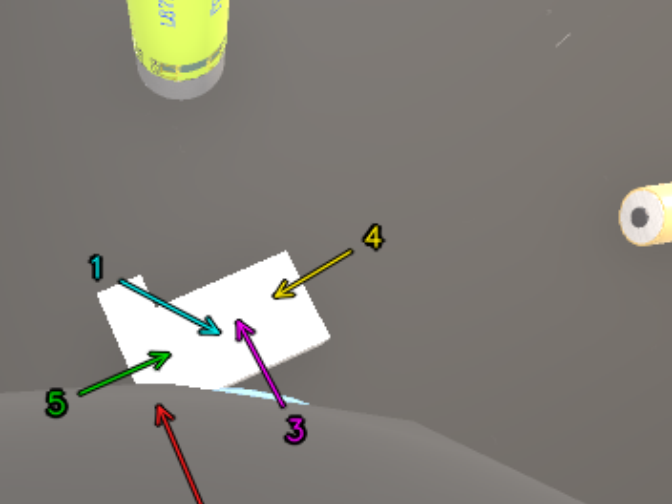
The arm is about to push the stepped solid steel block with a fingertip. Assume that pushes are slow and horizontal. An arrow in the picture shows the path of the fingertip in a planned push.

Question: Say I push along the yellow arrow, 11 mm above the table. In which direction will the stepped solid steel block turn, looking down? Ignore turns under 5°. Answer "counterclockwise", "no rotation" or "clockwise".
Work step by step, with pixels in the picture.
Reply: The push goes from [350, 251] to [275, 295].
In the picture, it goes mostly left.
The center of mass is at [195, 341].
The push's line passes through the center of mass.
Pushing left, through the center of mass, slides it with almost no turn.
Answer: no rotation
